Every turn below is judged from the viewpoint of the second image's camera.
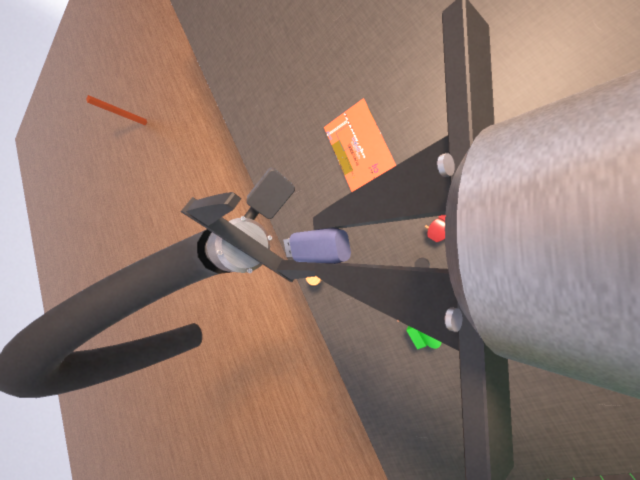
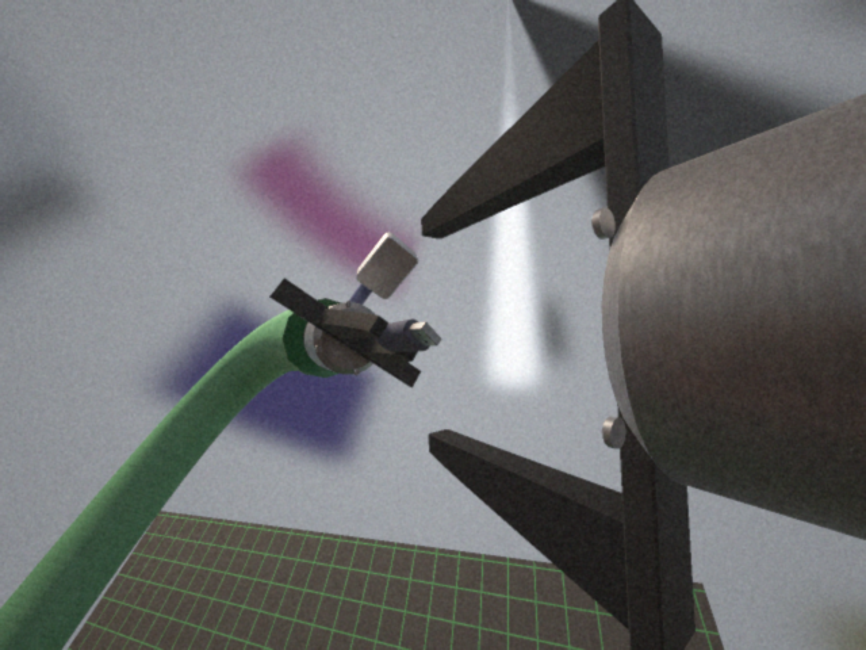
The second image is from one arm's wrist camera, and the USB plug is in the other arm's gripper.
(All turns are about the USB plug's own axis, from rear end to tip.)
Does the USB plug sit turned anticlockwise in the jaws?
No
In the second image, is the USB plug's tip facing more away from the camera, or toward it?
Toward
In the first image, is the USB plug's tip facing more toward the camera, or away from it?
Away
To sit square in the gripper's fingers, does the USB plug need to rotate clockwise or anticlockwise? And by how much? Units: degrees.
10° anticlockwise
